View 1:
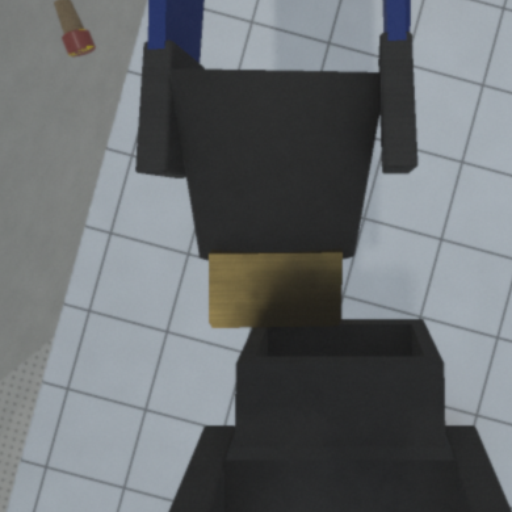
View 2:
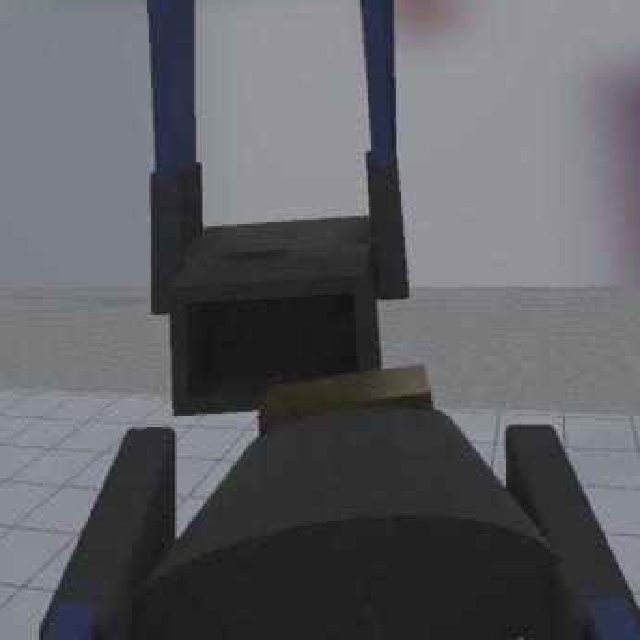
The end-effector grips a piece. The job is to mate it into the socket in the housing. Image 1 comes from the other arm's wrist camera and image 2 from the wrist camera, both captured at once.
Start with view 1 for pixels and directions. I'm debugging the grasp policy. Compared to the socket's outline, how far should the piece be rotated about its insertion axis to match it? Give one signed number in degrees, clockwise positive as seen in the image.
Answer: 4°

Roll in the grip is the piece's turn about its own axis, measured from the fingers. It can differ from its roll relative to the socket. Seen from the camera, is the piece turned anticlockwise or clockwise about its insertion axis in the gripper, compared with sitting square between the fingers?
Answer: Anticlockwise

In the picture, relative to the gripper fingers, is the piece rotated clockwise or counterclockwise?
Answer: It's rotated counterclockwise.

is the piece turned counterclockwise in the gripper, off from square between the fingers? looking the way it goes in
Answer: yes

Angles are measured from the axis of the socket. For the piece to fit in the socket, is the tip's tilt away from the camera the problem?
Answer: Yes

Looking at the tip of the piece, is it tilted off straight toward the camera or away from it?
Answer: Away

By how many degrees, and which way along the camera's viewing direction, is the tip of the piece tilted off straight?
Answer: 7° away from the camera

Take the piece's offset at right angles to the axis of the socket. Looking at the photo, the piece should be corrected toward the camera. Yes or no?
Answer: Yes

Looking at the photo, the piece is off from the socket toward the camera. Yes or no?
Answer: No

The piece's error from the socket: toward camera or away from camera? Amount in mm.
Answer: Away from camera, 14 mm.

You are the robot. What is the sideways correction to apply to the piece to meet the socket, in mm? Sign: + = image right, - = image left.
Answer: +15 mm

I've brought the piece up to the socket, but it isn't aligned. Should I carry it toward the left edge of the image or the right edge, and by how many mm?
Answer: The right edge, 15 mm
